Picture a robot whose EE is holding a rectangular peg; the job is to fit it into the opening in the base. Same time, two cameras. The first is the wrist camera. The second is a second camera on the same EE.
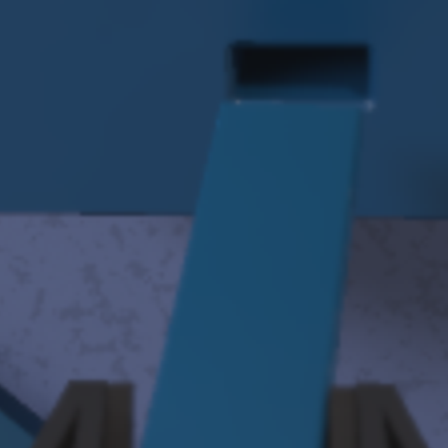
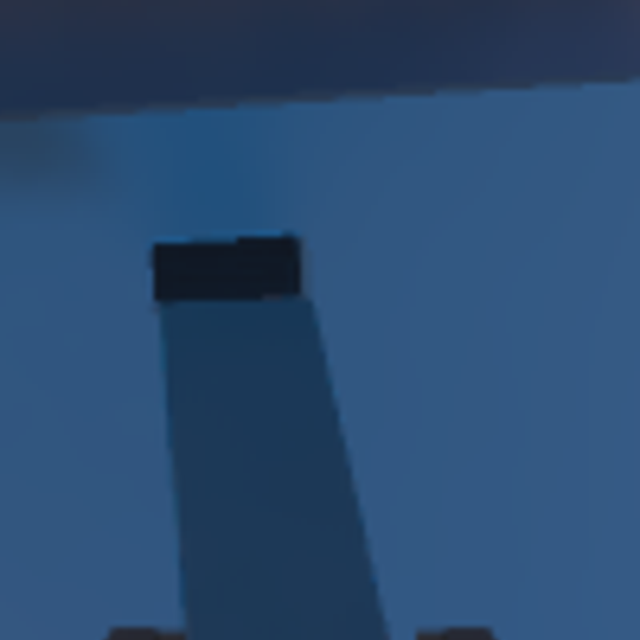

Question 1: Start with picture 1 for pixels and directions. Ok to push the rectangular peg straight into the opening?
Not yet. Twist the rectangular peg 2° anticlockwise, as seen from its tail end. Then slide it straight in.
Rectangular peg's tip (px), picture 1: [290, 131]
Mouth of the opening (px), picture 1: [300, 76]
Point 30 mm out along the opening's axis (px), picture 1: [274, 219]
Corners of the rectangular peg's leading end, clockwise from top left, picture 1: [220, 100], [362, 106], [360, 162], [219, 156]
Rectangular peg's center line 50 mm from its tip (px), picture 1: [242, 408]
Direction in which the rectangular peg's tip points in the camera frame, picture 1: [0.09, -0.40, 0.91]
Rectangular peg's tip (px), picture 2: [237, 331]
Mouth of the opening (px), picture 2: [227, 273]
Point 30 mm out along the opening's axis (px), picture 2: [253, 425]
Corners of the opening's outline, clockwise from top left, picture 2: [150, 247], [300, 236], [302, 299], [155, 309]
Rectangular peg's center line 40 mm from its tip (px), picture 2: [275, 583]
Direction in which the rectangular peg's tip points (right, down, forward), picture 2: [-0.09, -0.56, 0.82]
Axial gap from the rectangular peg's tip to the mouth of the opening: 12 mm
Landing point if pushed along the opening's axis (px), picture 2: [227, 273]
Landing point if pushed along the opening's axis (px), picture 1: [300, 76]

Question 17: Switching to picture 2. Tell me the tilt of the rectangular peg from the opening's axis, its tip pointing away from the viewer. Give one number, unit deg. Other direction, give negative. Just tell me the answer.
-1
